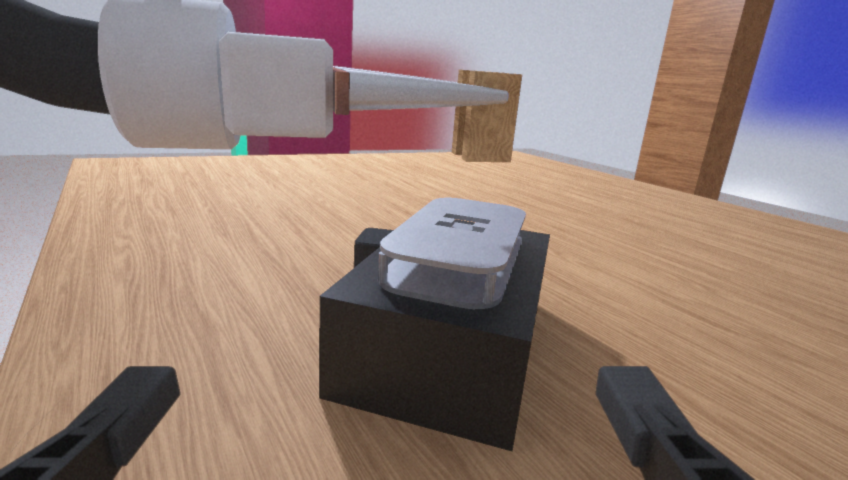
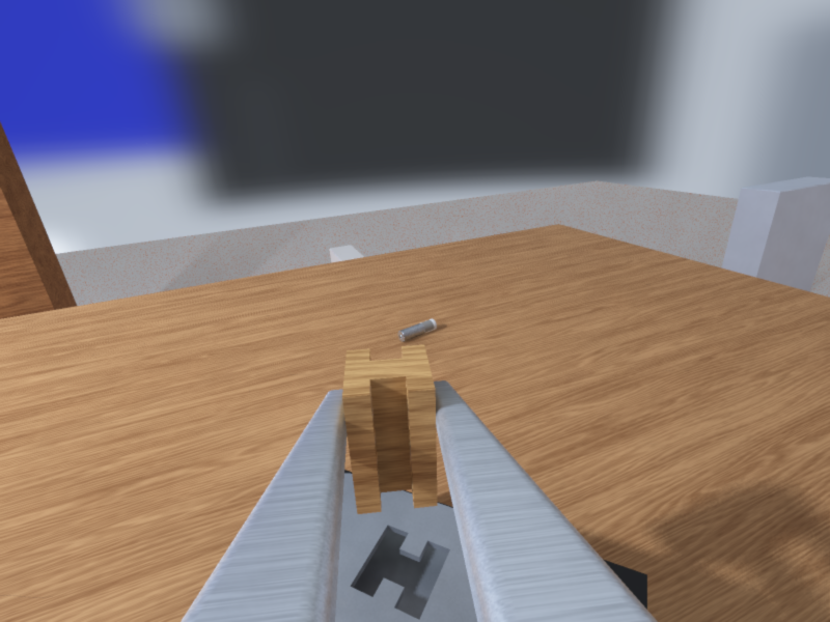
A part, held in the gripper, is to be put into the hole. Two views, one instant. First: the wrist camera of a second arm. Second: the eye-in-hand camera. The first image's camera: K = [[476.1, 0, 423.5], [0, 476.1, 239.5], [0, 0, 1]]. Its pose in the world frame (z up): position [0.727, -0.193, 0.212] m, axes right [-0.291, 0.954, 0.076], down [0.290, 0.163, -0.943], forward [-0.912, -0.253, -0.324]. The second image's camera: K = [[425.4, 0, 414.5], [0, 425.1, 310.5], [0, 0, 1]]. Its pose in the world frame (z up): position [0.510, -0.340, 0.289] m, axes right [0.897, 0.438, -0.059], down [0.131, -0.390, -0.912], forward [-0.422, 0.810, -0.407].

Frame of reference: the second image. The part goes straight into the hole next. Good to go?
No. Turn the part 32° clockwise, as seen from its top. Shift the part 1.1 mm left and 5.6 mm closer to the camera. Then slide it straight in.
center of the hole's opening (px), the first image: [463, 222]
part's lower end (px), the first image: [480, 157]
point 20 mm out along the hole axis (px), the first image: [467, 190]
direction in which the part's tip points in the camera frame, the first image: [-0.07, 0.94, 0.35]
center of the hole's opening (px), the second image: [401, 567]
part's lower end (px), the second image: [395, 479]
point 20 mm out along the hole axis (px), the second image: [398, 531]
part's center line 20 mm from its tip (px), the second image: [392, 436]
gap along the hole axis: 40.7 mm
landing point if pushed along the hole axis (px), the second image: [403, 553]
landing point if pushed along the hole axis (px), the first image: [472, 222]

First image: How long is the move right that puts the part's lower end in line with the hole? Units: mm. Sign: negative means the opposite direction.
-5.6

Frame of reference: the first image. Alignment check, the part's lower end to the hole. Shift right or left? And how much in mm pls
5.6 mm left
